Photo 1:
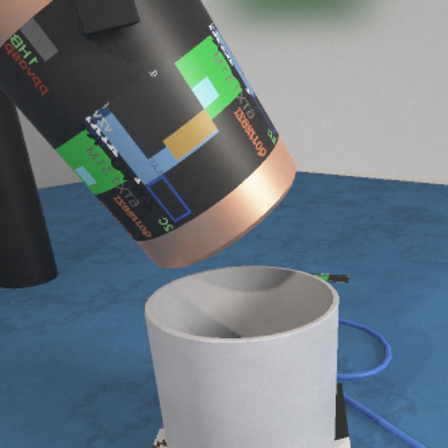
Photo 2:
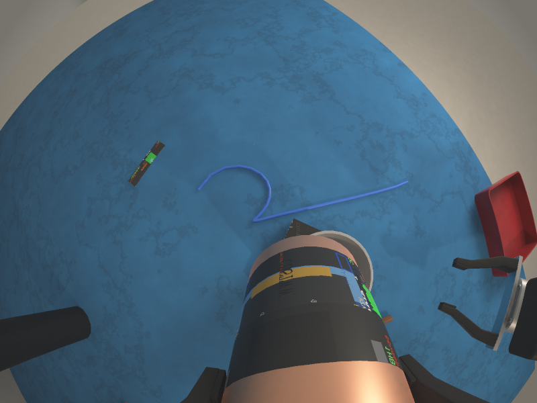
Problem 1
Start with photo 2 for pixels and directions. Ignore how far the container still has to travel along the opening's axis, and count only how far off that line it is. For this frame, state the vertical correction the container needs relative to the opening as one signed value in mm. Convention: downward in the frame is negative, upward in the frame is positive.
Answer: -1.9 mm

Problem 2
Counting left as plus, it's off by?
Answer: 21.1 mm

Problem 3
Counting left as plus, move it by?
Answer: -21.1 mm

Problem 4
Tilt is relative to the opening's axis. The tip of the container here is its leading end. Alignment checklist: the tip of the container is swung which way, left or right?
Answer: right

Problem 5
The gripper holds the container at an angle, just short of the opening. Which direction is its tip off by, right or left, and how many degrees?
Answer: Right, 2.2 degrees

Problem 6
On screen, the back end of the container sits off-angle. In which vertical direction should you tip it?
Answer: Up

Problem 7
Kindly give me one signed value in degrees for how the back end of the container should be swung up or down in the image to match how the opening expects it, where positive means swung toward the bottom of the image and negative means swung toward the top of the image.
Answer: -31.5°
